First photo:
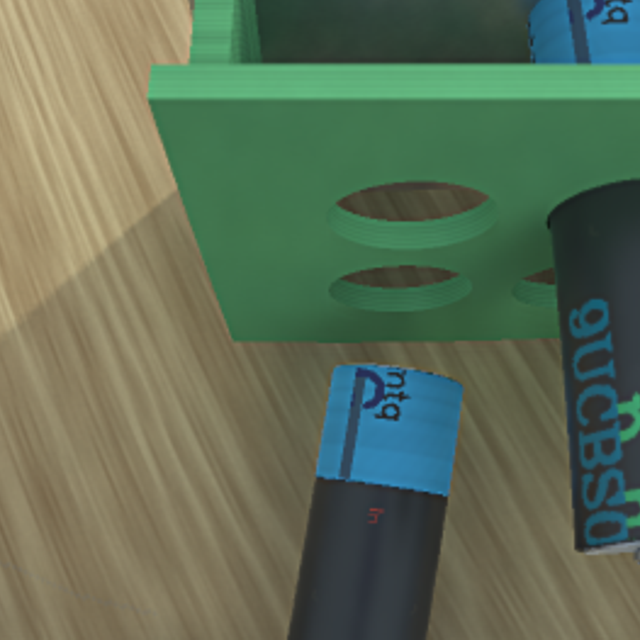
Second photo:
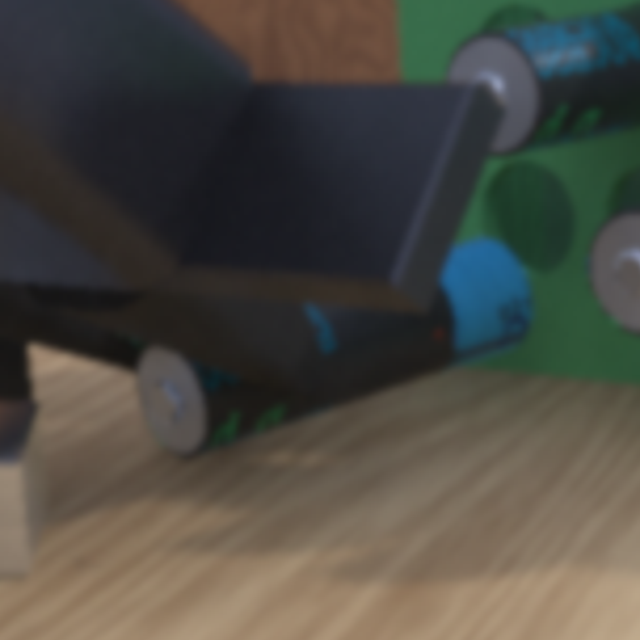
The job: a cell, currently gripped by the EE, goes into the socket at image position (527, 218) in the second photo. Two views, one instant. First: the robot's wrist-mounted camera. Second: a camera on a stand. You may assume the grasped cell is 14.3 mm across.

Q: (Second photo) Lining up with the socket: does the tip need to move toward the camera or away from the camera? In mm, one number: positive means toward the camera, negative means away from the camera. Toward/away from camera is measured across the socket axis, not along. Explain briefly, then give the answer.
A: The second photo: tip at (494, 293), socket at (527, 218)
The first photo: tip at (398, 376), socket at (400, 290)
Let g be the gap along the axis, d the offset away from the second photo's camera, and s the offset downward in the second photo
s ≈ 8.1 mm
In the second photo it looks 5.9 mm out along the axis: 0.64 g + 0.77 d - 0.01 s = 5.9
In the first photo it looks 9.5 mm out along the axis: 0.95 g + 0.06 d + 0.32 s = 9.5
Solving: g = 7.2 mm, d = 1.8 mm
Answer: 1.8

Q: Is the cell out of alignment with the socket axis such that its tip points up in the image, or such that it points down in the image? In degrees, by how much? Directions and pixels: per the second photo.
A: Up, 3°

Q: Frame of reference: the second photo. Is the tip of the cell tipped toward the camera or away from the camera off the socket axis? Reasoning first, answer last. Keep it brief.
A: If it were straight, the cell would be seen about 41° from end-on
It's seen about 51° from end-on
Its rear end leans 51 - 41 = 10° away from the camera, so its tip points toward the camera
Answer: Toward

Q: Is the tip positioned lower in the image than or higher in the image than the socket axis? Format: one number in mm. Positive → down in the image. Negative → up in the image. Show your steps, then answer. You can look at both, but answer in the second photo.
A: Tip at (494, 293), socket at (527, 218)
Gap along the axis ≈ 7.2 mm
Pushed straight in, it lands at (531, 283)
Its miss has a component of 64.4 px down in the image
Scale that way ≈ 7.98 px/mm
Offset = 64.4 / 7.98 = 8.1 mm
Answer: 8.1
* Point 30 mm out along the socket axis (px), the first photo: (406, 582)
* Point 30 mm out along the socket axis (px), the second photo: (367, 257)
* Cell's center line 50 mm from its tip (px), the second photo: (170, 400)
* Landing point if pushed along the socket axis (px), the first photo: (397, 314)
